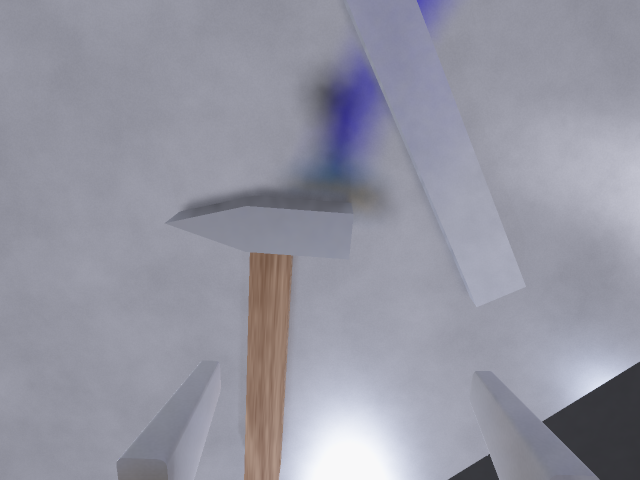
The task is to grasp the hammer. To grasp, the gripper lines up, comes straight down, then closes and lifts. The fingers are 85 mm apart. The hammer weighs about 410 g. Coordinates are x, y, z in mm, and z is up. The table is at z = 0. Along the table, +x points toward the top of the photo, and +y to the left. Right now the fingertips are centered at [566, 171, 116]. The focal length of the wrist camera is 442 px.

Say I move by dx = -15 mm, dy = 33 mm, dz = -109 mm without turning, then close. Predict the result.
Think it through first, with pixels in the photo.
Open fingertips: [208, 286] and [353, 291]
Their height above the table: 7 mm
Way in: clear.
The fingers overlap it by 12 mm from their tips.
Width at the pads: 22 mm
Once gripped, the pads press on it head-on.
Weight: about 410 g
Center of mass: [277, 241], 30 mm horizontally from the middle of where it's gripped
The pads can hold that.
Answer: It's held firmly, and lifts cleanly.
